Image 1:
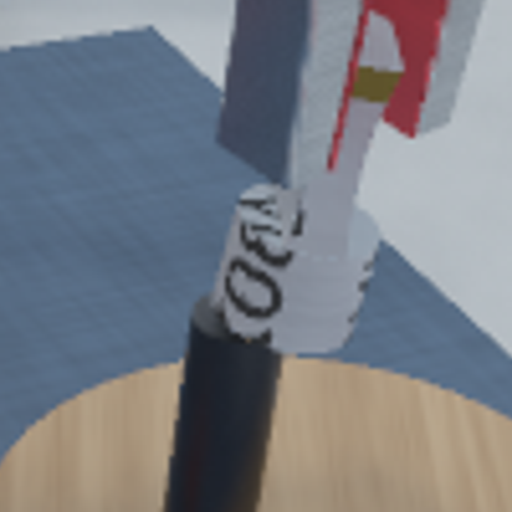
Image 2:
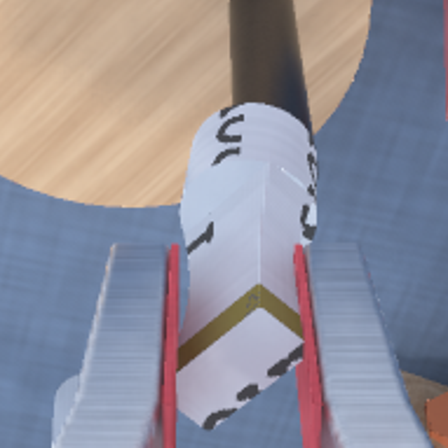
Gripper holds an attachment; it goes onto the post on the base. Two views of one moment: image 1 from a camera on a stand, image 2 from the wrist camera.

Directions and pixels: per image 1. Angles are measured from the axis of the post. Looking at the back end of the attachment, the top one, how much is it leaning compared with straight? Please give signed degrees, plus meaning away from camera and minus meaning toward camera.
+2°
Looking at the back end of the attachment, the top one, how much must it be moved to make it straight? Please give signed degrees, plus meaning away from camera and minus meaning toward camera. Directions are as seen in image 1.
-2°
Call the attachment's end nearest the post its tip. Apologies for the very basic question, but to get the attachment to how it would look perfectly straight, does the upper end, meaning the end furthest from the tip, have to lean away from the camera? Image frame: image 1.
No
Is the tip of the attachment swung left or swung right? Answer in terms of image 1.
It's swung left.
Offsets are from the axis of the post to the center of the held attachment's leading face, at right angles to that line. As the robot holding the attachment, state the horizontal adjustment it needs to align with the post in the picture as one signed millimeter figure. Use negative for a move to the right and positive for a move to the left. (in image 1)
+6.2 mm
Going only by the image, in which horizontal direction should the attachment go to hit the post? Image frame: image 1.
Leftward
